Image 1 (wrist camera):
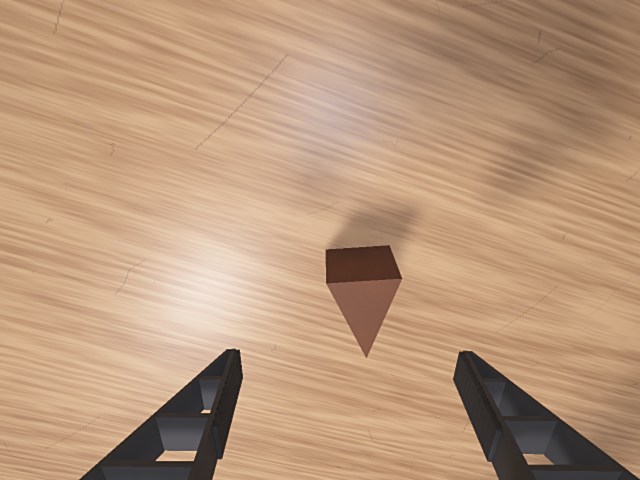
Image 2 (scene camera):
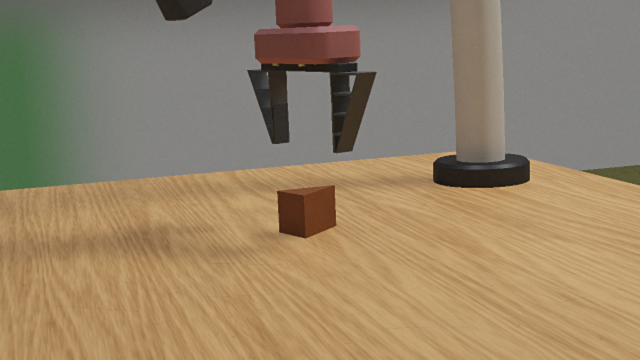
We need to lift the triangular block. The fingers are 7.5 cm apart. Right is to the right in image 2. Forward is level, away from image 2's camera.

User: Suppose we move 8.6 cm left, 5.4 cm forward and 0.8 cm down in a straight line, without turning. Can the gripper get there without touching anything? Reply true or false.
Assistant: true
